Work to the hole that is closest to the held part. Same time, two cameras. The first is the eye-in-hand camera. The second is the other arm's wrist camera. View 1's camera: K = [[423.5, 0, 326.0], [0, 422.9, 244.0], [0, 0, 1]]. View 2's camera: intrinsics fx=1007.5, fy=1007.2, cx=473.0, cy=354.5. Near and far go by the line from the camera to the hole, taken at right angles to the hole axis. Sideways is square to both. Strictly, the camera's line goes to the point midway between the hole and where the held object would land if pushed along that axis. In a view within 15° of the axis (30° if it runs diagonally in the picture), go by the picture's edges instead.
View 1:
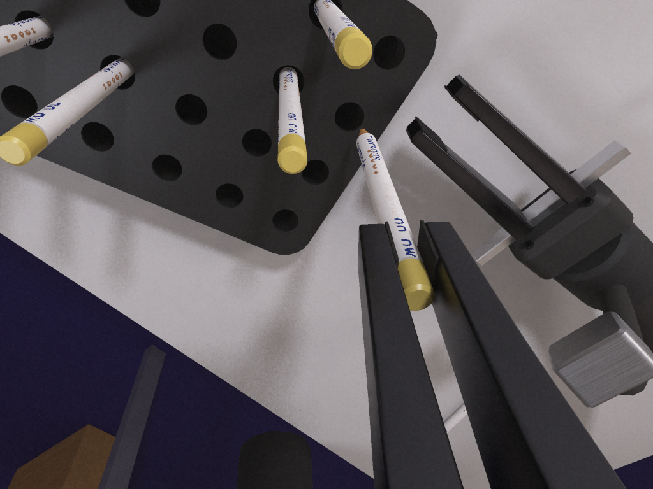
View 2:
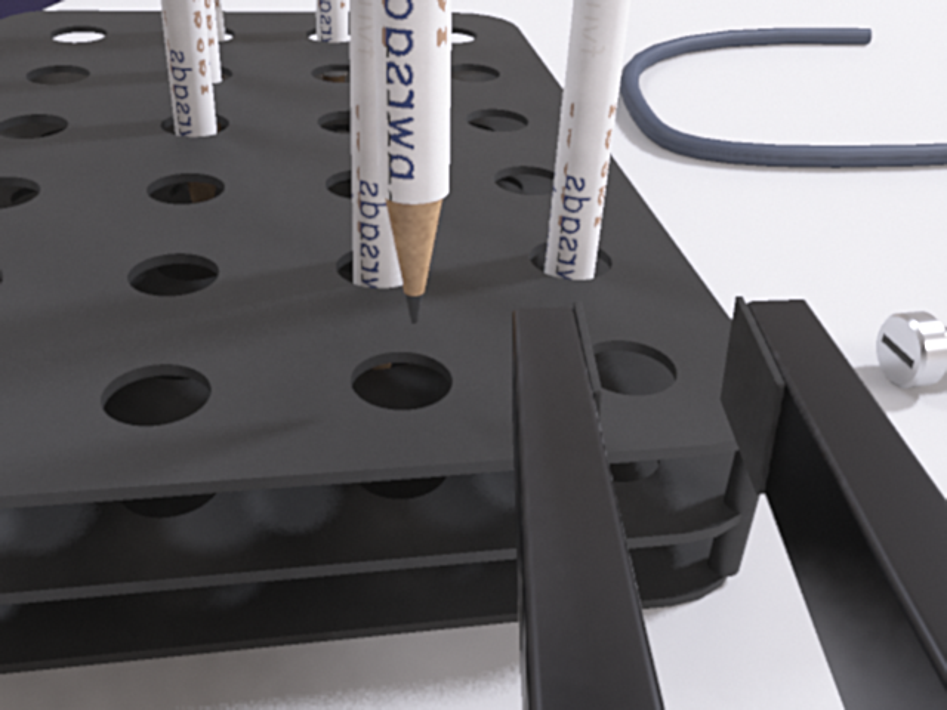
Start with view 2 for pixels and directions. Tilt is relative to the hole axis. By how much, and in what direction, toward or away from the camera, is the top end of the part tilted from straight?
2° away from the camera
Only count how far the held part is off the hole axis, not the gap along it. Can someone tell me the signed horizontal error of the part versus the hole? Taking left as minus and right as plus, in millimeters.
+1.6 mm
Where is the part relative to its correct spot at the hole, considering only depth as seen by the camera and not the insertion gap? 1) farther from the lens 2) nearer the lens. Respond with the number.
2
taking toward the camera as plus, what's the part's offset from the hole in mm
+3.9 mm
